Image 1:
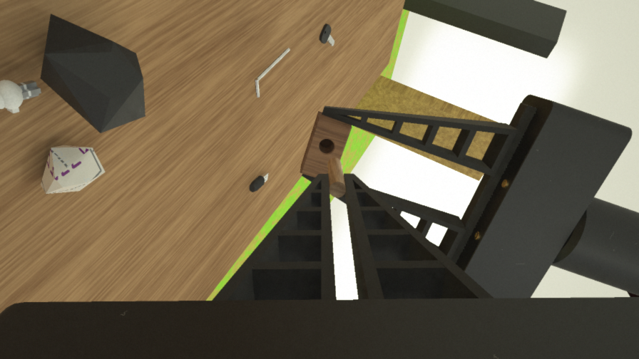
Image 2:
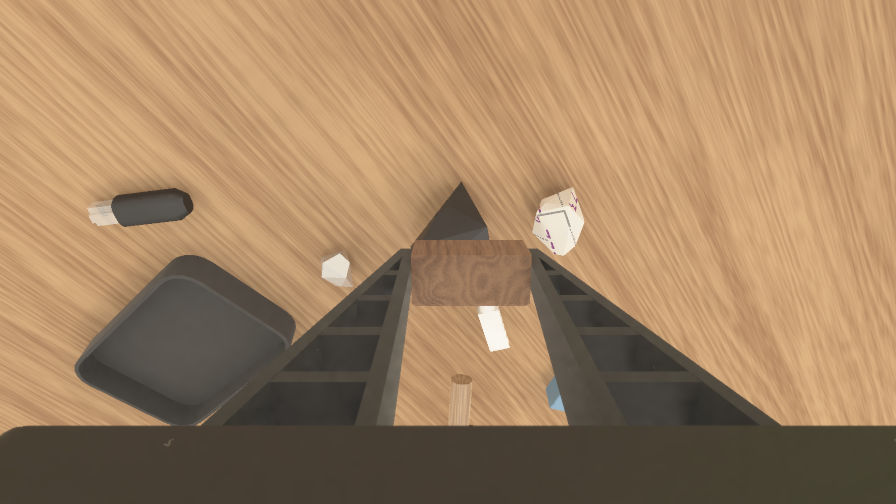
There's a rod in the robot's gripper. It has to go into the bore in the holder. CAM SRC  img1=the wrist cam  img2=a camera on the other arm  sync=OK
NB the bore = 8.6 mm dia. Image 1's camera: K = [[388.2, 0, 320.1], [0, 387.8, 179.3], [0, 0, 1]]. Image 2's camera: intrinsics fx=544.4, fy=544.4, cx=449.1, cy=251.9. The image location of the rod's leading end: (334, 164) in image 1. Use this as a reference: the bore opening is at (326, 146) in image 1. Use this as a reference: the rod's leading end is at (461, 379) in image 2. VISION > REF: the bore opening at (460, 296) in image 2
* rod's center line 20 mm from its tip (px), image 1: (336, 176)
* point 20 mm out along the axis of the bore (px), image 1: (327, 157)
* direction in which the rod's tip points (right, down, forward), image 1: [0.00, -0.31, 0.95]
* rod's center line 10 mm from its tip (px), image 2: (459, 407)
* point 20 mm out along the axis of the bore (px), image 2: (460, 354)
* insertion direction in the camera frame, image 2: [0.00, -0.97, -0.24]
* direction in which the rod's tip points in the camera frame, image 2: [0.05, -0.96, -0.26]
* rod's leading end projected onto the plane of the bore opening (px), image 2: (462, 300)
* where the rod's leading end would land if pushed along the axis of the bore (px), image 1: (333, 148)

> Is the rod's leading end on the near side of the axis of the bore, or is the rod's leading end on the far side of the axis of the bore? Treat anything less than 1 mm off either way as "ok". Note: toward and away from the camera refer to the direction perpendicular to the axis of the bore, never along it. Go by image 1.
far side

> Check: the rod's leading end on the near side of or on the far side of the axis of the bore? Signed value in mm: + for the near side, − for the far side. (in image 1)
-2

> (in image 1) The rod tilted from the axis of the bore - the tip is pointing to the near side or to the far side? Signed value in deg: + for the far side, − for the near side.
3

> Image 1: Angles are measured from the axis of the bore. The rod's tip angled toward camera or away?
away
